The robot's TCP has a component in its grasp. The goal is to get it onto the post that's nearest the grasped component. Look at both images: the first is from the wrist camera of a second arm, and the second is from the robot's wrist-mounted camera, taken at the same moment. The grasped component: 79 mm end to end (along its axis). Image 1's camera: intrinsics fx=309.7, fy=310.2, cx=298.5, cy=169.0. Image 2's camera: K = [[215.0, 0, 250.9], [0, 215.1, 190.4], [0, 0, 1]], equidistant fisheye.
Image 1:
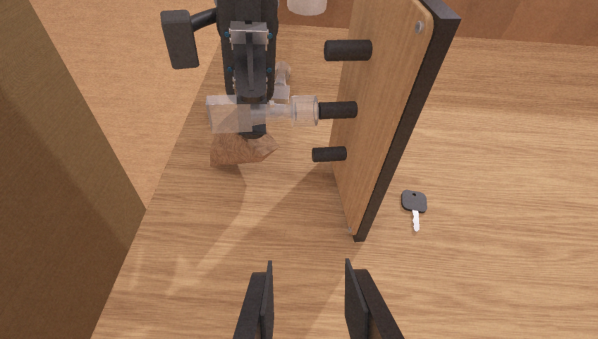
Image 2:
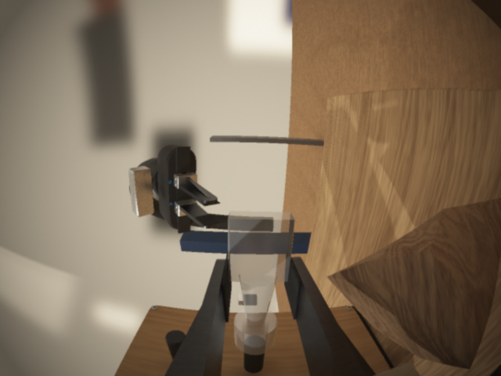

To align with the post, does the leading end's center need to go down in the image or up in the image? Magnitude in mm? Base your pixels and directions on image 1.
0.2 mm down

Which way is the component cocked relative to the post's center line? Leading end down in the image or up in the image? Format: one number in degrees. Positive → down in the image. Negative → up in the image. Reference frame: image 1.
0
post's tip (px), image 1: [318, 111]
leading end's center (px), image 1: [315, 110]
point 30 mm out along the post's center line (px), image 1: [278, 112]
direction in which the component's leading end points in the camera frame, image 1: [0.99, -0.06, 0.12]
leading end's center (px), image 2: [254, 340]
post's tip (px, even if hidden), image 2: [254, 342]
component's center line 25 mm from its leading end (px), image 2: [256, 311]
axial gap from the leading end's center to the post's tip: 1.8 mm
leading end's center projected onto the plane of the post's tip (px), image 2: [254, 342]
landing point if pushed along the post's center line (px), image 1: [318, 110]
